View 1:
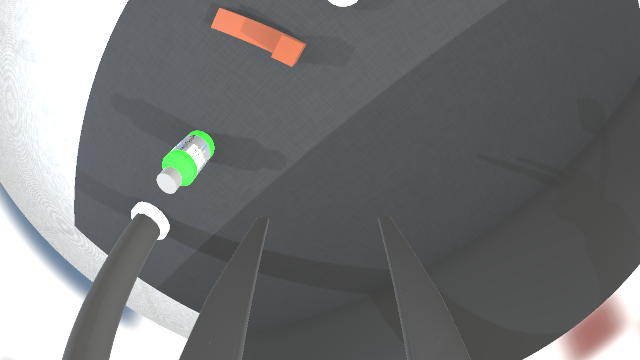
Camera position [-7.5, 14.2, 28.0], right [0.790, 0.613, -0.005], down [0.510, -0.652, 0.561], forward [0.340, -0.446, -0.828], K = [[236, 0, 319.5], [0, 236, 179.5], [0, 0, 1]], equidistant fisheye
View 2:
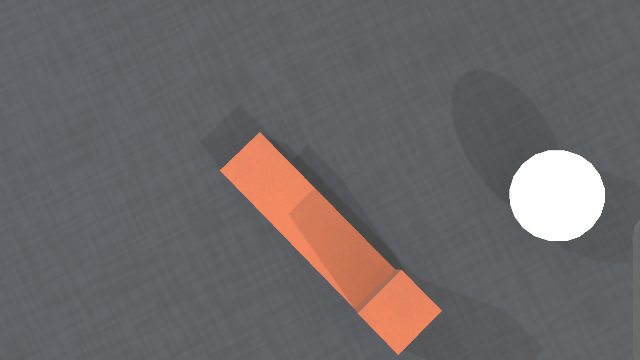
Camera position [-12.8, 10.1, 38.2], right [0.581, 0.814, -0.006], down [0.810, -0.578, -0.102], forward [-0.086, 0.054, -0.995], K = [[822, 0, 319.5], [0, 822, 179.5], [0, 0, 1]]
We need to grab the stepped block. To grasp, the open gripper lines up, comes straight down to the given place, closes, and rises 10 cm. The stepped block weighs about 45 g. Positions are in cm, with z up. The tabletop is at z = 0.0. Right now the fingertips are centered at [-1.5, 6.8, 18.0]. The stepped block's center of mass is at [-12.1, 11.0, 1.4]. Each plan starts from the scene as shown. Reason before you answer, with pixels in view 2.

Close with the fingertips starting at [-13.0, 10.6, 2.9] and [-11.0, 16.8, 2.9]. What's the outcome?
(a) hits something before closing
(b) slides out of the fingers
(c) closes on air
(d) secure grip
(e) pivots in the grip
Open fingertips: [333, 252] and [478, 207]
Their height above the table: 2.9 cm
Way in: clear.
Between the pads: nothing. They close 1.3 cm to the side of it.
Answer: c

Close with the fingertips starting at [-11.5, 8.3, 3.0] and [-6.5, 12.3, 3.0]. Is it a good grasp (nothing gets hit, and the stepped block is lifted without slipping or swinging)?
Open fingertips: [308, 313] and [457, 355]
Their height above the table: 3.0 cm
Way in: clear.
The fingers overlap it by 1.4 cm from their tips.
They meet a corner or a slope.
That's too steep for friction to hold.
Answer: No
